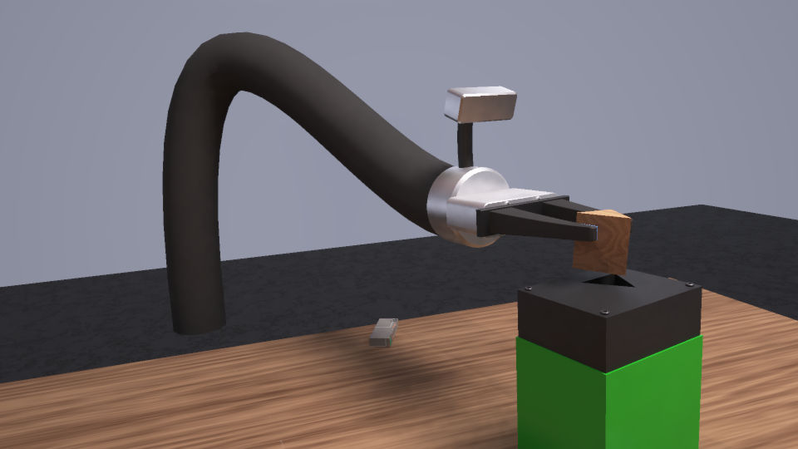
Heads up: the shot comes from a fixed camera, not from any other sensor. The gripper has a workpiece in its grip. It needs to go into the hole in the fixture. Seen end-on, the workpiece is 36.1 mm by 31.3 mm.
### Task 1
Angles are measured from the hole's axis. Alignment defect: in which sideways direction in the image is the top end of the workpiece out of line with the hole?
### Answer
Right

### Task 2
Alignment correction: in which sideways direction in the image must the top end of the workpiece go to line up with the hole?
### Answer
Left

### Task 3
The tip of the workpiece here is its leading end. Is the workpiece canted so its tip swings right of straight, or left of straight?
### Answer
Left

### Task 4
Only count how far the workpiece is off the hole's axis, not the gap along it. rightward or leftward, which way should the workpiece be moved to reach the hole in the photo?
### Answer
rightward

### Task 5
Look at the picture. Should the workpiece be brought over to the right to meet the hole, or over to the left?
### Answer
right
